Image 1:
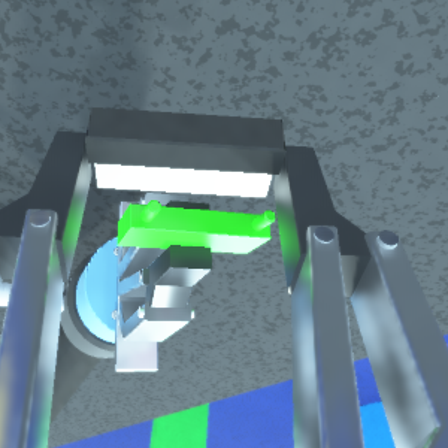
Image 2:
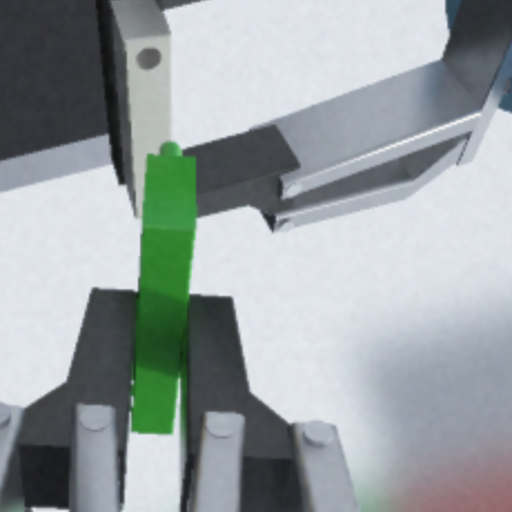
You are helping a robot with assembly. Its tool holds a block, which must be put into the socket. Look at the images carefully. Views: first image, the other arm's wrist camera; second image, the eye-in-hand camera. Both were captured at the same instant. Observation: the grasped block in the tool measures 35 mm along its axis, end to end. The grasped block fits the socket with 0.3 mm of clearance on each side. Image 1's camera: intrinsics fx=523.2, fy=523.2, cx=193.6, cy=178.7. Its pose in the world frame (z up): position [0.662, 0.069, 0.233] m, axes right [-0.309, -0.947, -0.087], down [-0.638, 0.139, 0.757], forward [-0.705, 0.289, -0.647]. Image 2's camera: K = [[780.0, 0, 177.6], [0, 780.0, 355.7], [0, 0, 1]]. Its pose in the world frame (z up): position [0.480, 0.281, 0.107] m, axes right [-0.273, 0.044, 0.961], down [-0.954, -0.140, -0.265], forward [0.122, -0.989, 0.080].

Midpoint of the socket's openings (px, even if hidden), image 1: (182, 181)
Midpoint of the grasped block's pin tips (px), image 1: (214, 210)
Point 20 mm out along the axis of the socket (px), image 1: (179, 217)
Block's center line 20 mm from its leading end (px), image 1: (195, 227)
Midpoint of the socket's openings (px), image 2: (151, 139)
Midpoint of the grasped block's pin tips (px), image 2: (163, 235)
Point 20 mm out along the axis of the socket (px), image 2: (173, 207)
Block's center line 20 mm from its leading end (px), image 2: (161, 293)
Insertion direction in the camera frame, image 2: [-0.24, -0.84, 0.49]
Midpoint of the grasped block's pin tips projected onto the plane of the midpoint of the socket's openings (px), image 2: (146, 178)
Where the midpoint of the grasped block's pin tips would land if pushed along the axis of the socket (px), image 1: (220, 179)
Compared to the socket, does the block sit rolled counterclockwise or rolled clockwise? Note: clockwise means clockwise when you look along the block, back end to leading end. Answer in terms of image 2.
Clockwise
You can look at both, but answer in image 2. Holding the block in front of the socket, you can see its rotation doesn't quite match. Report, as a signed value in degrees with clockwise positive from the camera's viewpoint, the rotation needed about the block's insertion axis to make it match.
-6 degrees
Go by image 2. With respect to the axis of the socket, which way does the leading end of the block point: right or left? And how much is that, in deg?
11° right
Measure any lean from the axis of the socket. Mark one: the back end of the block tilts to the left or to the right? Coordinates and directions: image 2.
left
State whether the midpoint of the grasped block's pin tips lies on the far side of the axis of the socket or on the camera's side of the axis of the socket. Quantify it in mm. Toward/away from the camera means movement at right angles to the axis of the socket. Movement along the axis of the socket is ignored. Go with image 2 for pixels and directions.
11.3 mm to the far side
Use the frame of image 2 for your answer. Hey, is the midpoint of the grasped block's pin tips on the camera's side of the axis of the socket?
No
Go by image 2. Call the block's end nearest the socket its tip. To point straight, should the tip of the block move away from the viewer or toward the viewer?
toward
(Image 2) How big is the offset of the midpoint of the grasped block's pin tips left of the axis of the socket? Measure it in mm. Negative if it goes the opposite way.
3.7
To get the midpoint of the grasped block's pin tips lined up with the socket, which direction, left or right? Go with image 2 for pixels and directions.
Right
